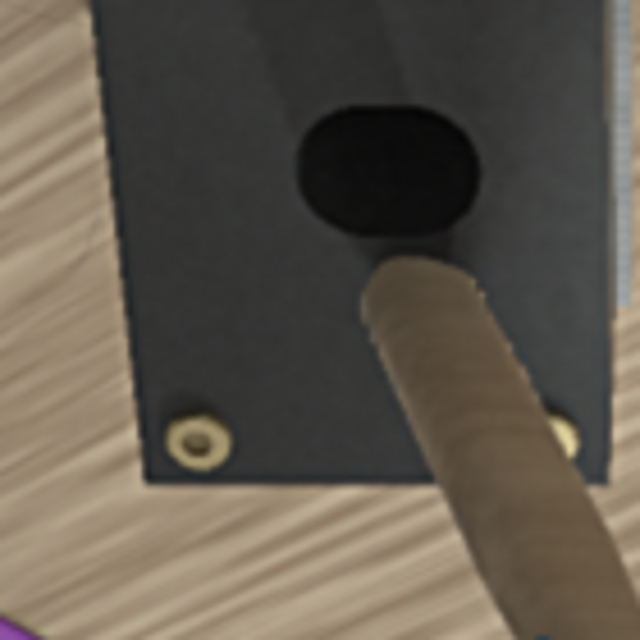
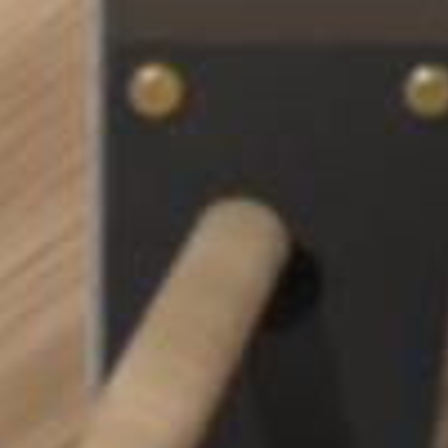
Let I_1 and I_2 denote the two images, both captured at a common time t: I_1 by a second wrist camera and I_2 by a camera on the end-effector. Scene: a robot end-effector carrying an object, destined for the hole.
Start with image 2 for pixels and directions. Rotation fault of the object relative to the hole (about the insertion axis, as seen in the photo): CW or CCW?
CW
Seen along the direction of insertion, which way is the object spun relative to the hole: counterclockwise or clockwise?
It's spun clockwise.
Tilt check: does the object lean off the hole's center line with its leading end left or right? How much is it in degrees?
18° right
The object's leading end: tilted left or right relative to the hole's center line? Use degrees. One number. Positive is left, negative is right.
-18
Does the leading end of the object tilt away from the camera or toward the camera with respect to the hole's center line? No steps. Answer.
Away
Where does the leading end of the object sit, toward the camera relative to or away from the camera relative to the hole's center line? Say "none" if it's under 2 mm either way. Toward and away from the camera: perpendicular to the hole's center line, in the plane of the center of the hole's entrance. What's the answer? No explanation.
Toward
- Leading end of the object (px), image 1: (409, 279)
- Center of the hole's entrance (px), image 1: (388, 172)
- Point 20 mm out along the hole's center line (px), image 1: (361, 286)
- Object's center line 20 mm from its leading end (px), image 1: (468, 399)
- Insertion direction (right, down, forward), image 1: [0.00, -0.45, 0.89]
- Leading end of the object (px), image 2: (252, 219)
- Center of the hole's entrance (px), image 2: (259, 286)
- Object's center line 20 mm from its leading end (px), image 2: (208, 305)
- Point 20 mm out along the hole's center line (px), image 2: (276, 382)
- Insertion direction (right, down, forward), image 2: [0.00, -0.45, 0.89]
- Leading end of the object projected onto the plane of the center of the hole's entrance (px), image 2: (251, 215)
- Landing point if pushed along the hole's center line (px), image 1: (410, 273)
